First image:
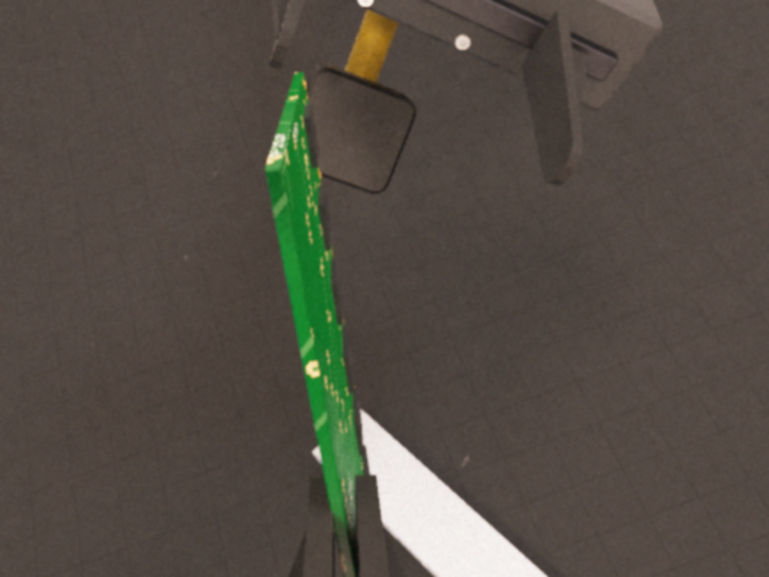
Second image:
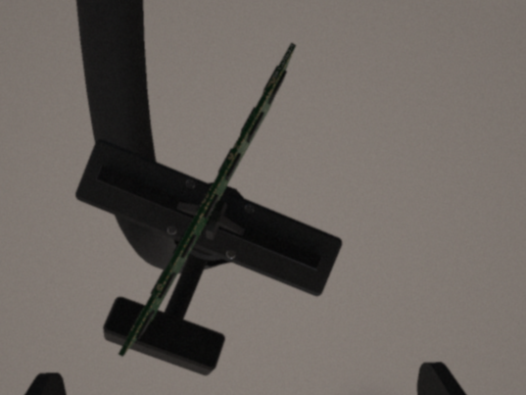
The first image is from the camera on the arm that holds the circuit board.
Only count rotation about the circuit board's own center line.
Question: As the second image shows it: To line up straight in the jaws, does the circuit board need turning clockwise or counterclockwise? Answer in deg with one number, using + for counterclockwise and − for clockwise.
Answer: +7

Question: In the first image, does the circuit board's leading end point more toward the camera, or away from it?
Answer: away

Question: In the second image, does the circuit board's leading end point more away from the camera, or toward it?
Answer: toward

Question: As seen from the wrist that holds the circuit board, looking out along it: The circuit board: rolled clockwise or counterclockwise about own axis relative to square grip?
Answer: counterclockwise

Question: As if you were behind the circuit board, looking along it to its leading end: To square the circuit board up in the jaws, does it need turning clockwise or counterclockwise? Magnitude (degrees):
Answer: clockwise, 7°
